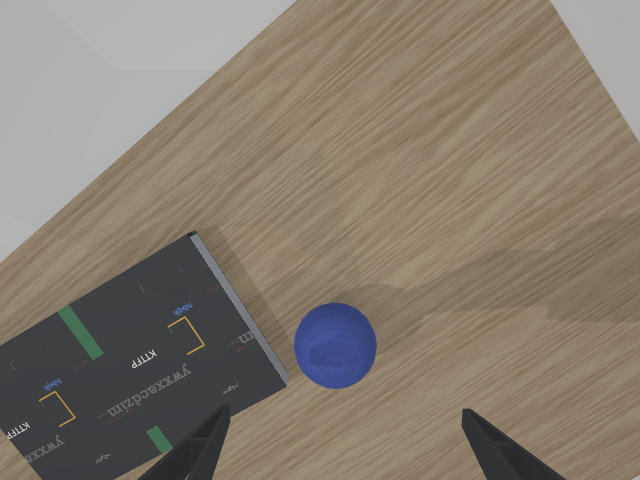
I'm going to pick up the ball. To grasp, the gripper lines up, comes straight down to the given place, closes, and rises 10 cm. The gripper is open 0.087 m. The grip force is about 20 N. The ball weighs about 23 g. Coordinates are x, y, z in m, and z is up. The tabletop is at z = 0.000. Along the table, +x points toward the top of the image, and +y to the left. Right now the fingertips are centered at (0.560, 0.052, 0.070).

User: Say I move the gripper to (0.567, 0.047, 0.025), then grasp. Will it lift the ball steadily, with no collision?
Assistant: Yes

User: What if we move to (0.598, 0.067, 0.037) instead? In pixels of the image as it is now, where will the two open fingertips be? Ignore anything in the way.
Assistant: (211, 287) and (405, 290)

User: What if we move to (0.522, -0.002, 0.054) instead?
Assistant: (365, 468) and (565, 472)
